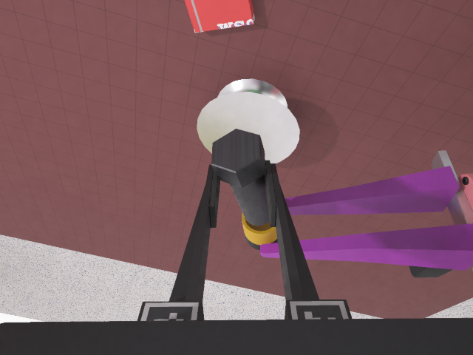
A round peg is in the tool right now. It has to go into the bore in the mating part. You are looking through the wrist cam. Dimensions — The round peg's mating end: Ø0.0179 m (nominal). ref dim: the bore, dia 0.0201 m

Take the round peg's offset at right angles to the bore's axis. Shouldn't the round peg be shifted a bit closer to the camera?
No
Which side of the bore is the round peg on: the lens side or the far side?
the lens side
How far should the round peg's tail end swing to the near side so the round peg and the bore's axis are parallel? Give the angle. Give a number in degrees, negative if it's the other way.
1
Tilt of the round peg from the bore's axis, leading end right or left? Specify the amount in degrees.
Right, 8°
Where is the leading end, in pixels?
(259, 211)
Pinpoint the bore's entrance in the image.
(261, 216)
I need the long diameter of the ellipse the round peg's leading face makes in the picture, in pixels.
31 px
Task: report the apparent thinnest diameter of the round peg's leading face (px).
26 px
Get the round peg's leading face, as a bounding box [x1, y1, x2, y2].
[244, 198, 274, 225]
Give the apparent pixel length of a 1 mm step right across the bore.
1.7
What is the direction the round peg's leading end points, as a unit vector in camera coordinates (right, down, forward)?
[0.23, 0.56, 0.80]
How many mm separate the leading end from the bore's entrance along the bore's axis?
9.3 mm
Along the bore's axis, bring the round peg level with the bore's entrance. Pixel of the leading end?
(260, 219)
